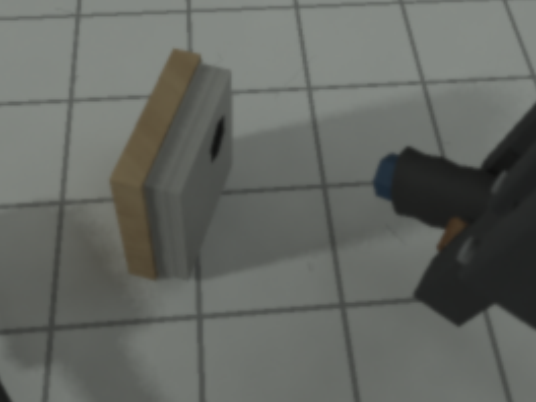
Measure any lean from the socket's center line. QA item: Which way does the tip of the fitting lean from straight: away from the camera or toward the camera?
The tip leans 20° away from the camera.

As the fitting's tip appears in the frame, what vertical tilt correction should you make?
Tip tilted down

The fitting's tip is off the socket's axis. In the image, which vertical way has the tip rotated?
Up

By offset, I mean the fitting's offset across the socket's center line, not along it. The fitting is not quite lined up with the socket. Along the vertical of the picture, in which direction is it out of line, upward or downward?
Upward

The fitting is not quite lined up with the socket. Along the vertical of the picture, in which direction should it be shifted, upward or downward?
Downward
